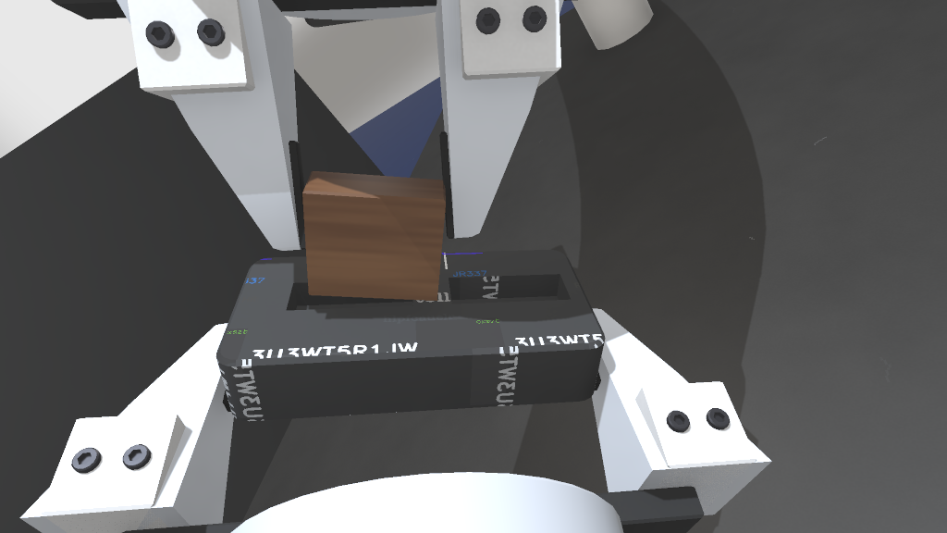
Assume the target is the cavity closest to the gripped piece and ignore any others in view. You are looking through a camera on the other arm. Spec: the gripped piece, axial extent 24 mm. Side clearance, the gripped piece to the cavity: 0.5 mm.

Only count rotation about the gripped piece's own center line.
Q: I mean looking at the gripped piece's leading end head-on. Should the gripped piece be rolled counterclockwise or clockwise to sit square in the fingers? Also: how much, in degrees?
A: Clockwise, 2.6°
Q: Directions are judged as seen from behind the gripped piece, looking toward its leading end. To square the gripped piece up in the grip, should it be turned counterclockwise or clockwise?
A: Counterclockwise
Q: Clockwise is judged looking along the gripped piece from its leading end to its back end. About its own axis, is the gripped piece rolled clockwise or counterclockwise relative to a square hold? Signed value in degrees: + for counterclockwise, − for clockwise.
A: 2.6
